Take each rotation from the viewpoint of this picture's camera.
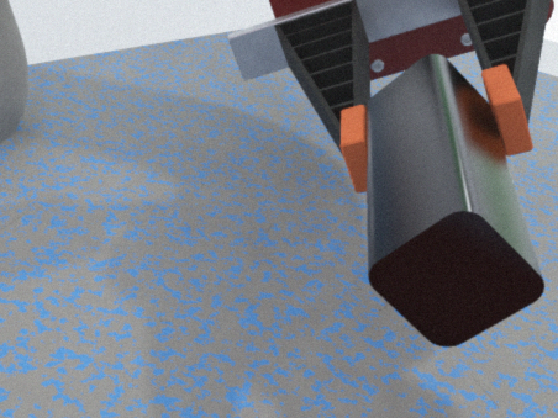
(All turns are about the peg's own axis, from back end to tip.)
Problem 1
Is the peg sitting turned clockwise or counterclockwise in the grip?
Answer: Counterclockwise
